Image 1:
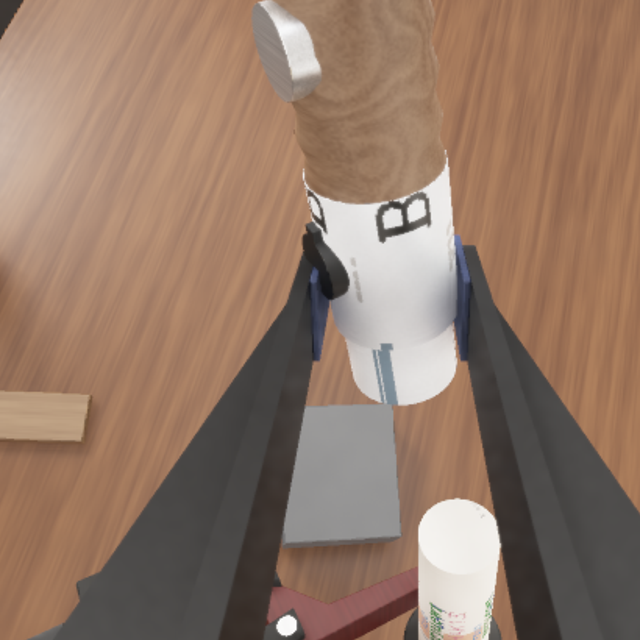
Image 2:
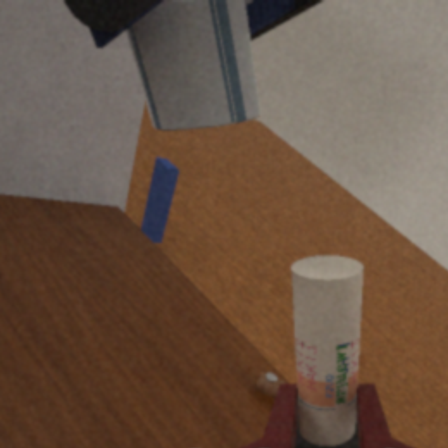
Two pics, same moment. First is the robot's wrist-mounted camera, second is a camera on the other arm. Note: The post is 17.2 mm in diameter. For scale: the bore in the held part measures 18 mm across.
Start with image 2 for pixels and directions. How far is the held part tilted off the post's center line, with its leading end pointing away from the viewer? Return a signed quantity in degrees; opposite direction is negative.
+3
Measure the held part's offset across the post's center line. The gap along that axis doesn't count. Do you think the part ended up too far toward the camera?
No
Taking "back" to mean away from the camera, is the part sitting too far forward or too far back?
too far back
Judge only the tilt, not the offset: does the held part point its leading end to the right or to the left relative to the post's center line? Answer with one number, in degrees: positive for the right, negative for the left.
+5
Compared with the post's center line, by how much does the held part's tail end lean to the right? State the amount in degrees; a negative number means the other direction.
-5
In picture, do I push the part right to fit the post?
Yes
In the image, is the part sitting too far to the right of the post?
No
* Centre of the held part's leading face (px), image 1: (404, 366)
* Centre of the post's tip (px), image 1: (459, 535)
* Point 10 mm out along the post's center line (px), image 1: (460, 508)
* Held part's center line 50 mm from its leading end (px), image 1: (373, 155)
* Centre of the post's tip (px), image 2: (327, 266)
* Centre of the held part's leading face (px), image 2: (208, 121)
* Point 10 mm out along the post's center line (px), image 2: (327, 222)
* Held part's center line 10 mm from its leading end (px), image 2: (194, 56)
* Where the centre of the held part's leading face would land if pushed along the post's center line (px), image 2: (228, 265)
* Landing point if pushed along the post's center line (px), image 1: (406, 451)
